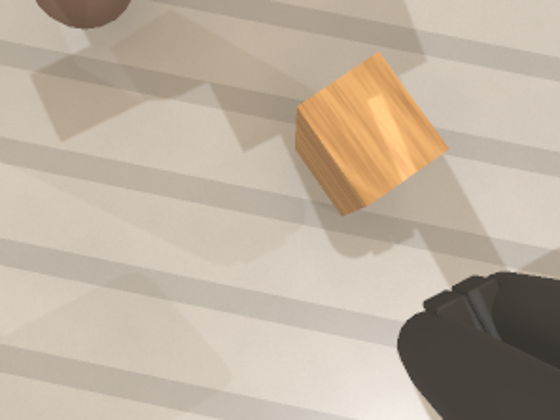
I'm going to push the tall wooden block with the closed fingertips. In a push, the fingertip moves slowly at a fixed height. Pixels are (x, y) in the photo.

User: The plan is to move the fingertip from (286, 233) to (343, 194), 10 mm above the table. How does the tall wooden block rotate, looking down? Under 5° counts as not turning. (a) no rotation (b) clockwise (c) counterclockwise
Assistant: c
